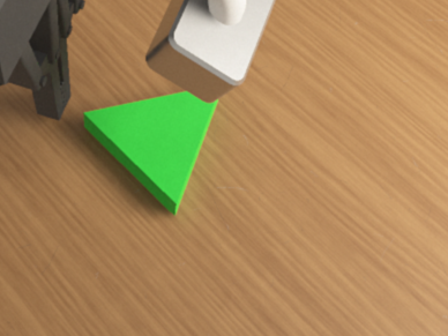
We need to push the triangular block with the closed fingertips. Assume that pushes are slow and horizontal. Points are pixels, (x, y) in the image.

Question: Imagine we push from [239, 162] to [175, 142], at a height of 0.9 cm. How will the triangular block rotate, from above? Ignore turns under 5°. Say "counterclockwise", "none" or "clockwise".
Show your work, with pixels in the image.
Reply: In the image, it goes mostly left.
The center of mass is at [159, 138].
The push's line passes through the center of mass.
Pushing left, through the center of mass, slides it with almost no turn.
Answer: none
